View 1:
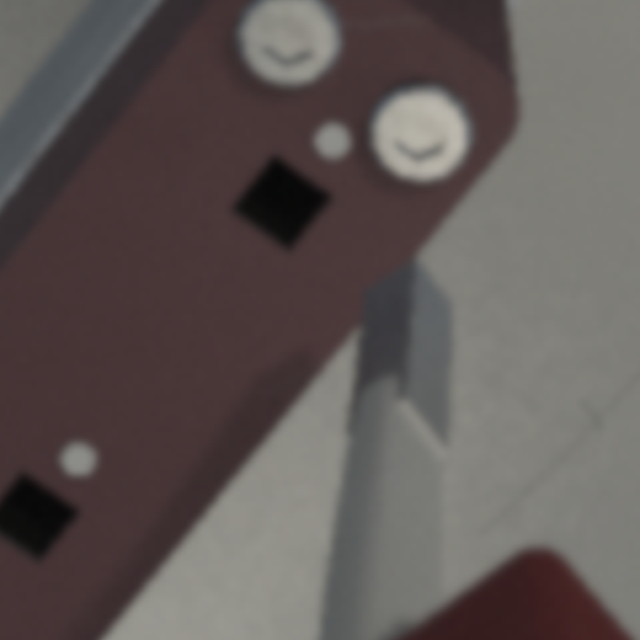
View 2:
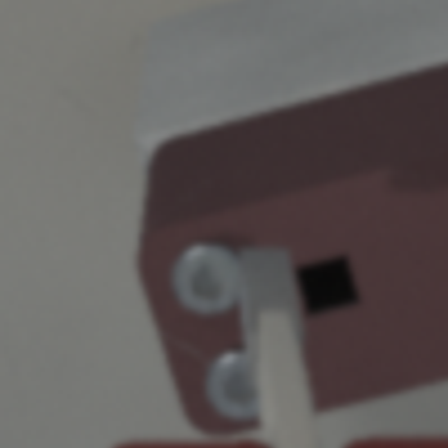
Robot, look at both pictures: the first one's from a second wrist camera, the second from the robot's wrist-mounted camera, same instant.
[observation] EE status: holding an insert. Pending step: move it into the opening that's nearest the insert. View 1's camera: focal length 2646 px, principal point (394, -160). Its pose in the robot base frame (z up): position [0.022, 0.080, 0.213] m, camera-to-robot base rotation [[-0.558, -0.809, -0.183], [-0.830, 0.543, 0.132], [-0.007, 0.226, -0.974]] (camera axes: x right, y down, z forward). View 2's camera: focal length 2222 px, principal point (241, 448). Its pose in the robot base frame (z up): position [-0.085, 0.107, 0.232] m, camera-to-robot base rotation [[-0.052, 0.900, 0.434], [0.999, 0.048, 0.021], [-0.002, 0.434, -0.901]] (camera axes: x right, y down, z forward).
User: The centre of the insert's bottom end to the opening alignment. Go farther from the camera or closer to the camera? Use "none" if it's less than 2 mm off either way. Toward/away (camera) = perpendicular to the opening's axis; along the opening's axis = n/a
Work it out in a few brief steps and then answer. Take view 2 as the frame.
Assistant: View 2: leading end at (263, 269), opening at (327, 286)
View 1: leading end at (409, 296), opening at (281, 203)
Let g be the gap along the axis, d the offset away from view 2's camera, and s the offset to the right in view 2
s ≈ -4.9 mm
In view 2 it looks -1.6 mm out along the axis: 0.37 g + 0.93 d + 0.03 s = -1.6
In view 1 it looks 4.1 mm out along the axis: 0.36 g - 0.62 d + 0.7 s = 4.1
Solving: g = 10.8 mm, d = -5.9 mm
Final answer: Farther
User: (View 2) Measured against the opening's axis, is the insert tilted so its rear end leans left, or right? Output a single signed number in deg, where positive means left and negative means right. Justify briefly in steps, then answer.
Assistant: Leading end at (263, 269)
30 mm back along its center line: (289, 438)
If it were straight, that would be at (266, 442)
The difference has a component of 23.2 px right
At about 15.94 px/mm, that's 23.2 / 15.94 = 1.5 mm
Its rear end leans asin(1.5 / 30) = 3° that way, so its leading end points left
Final answer: -3
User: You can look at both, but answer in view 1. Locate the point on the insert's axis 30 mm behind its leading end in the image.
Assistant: (385, 586)
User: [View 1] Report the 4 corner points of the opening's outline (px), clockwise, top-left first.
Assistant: (274, 157), (330, 197), (288, 248), (233, 209)
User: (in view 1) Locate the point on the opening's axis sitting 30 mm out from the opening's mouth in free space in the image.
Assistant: (251, 427)
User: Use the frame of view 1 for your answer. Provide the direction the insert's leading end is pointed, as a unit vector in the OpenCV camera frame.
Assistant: [0.04, -0.26, 0.96]
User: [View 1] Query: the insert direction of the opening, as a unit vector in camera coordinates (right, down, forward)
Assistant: [0.01, -0.23, 0.97]
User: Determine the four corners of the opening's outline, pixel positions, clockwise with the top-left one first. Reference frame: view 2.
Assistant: (296, 269), (345, 256), (358, 302), (309, 314)
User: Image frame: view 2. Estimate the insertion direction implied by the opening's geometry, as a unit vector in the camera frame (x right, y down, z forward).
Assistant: [0.00, -0.43, 0.90]
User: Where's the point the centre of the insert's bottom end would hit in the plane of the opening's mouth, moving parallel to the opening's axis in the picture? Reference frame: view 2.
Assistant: (262, 220)
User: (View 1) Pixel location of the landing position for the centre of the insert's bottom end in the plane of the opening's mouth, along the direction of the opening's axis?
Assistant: (409, 224)
